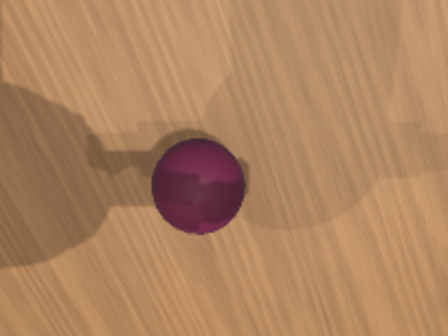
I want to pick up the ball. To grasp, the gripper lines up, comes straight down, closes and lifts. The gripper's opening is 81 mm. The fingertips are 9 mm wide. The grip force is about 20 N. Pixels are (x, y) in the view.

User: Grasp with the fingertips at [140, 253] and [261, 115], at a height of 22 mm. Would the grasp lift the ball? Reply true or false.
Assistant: true
